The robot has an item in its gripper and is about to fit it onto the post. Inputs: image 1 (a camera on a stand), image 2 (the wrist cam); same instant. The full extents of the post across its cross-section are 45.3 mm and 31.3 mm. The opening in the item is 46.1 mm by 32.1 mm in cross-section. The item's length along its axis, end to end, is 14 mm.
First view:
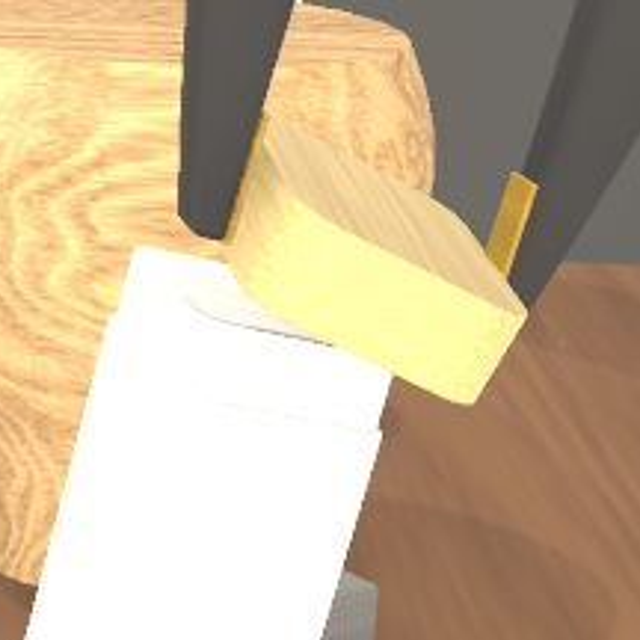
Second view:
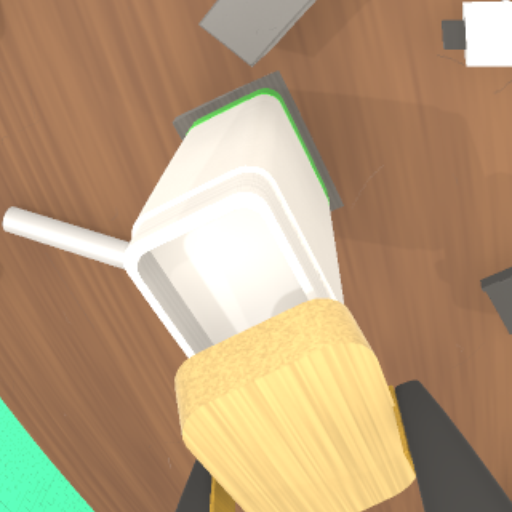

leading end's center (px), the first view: (331, 295)
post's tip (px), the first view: (262, 300)
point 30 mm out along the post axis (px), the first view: (318, 100)
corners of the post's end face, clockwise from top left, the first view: (128, 242), (315, 284), (406, 363), (200, 319)
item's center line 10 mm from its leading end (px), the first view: (367, 232)
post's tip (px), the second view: (238, 311)
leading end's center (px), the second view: (296, 410)
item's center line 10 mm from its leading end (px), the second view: (309, 444)
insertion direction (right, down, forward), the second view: [-0.05, -0.59, 0.81]
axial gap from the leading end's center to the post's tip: 7.3 mm
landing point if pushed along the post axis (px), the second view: (295, 388)
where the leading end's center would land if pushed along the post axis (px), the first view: (316, 345)
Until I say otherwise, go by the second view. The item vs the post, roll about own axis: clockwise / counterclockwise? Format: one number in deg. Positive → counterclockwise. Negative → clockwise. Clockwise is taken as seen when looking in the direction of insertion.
-4
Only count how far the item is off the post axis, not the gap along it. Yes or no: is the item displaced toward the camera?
No
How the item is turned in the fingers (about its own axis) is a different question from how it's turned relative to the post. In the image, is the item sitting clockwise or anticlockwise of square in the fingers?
clockwise
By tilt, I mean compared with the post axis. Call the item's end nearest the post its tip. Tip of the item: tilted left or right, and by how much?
Left by 14°
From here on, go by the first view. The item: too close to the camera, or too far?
Too close
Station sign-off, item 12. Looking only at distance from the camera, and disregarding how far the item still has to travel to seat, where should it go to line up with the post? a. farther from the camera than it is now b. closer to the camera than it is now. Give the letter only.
a
